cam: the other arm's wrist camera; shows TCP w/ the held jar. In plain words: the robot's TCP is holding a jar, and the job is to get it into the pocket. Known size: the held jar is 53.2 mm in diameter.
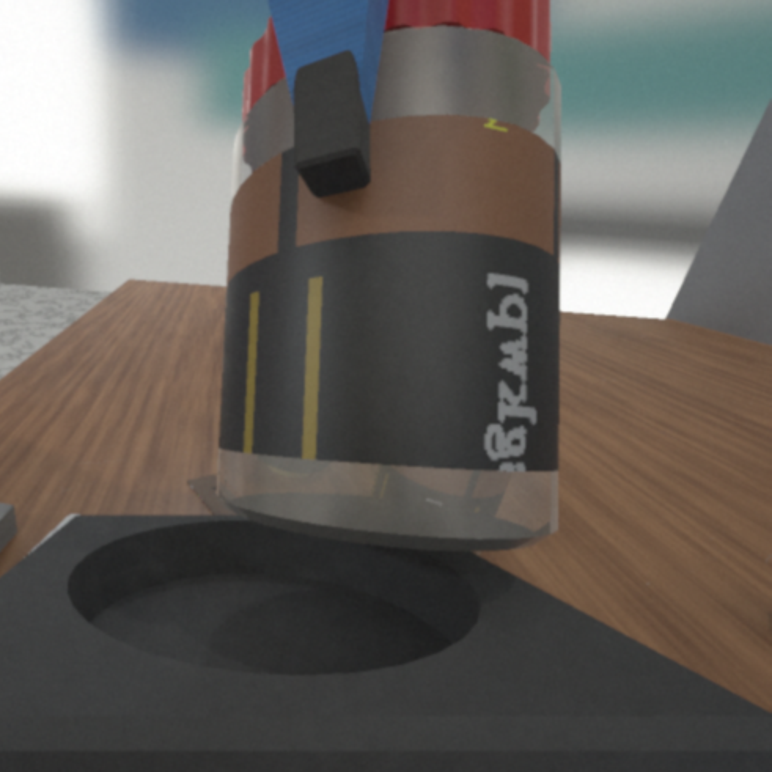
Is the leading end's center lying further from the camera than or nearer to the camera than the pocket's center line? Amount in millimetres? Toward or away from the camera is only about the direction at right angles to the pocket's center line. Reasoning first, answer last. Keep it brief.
Leading end at (367, 513), pocket at (262, 565)
Gap along the axis ≈ 7.9 mm
Pushed straight in, it lands at (367, 558)
Its miss has a component of 15.7 px further from the camera
Scale that way ≈ 1.91 px/mm
Offset = 15.7 / 1.91 = 8.2 mm
Answer: 8.2 mm further
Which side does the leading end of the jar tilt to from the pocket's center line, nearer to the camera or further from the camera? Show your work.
If it were straight, the jar would be seen about 78° from end-on
It's seen about 81° from end-on
Its tail end leans 81 - 78 = 3° further from the camera, so its leading end points nearer to the camera
Answer: nearer
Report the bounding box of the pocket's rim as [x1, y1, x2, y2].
[68, 520, 478, 673]
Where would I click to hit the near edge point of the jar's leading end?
(389, 546)
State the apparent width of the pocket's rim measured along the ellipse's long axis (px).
411
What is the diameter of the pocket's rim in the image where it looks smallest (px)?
153
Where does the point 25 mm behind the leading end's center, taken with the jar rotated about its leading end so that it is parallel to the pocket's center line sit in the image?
(366, 371)
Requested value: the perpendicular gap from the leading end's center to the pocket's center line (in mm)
19.3
